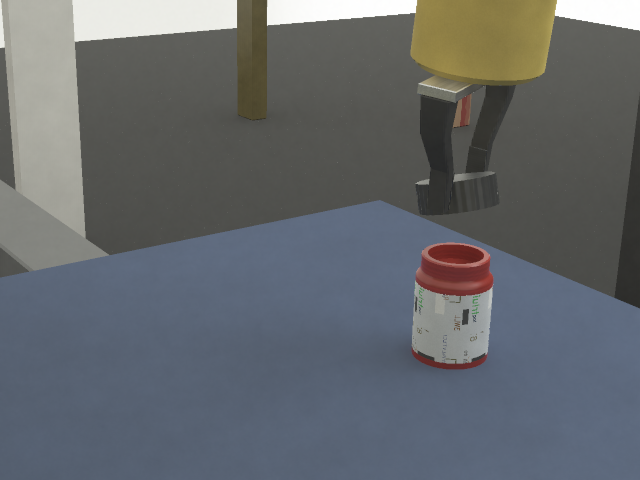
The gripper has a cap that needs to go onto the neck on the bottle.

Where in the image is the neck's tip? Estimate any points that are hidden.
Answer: (456, 253)
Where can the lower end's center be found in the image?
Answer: (459, 208)
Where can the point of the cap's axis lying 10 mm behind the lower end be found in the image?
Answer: (457, 191)
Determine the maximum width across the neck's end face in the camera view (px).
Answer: 66 px
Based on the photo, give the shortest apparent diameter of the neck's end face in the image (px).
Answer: 23 px
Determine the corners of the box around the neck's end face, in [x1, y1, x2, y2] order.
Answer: [423, 242, 489, 265]
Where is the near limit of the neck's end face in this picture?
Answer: (455, 265)
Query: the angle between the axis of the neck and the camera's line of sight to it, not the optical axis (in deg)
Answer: 70°
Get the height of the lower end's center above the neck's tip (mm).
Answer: 28 mm
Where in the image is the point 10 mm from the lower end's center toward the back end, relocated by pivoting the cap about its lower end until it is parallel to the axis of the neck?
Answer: (460, 191)
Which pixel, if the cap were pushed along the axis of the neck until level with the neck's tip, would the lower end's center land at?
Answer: (456, 253)
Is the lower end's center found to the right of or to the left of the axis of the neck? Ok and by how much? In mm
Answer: 0 mm
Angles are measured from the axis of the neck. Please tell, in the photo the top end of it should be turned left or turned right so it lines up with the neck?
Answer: right
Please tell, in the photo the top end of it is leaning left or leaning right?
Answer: left
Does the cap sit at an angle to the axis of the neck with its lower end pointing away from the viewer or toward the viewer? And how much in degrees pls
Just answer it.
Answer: toward, 11°
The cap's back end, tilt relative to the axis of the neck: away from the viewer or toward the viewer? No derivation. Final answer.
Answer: away
